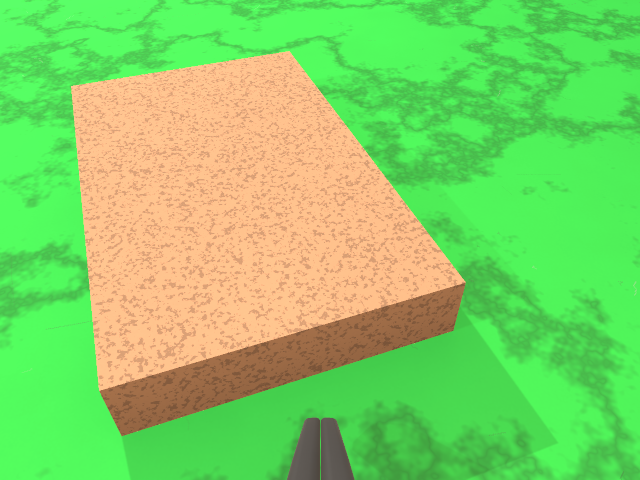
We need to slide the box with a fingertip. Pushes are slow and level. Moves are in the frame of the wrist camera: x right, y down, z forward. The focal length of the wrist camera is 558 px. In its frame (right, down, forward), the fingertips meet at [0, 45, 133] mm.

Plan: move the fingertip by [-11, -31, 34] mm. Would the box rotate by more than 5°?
No
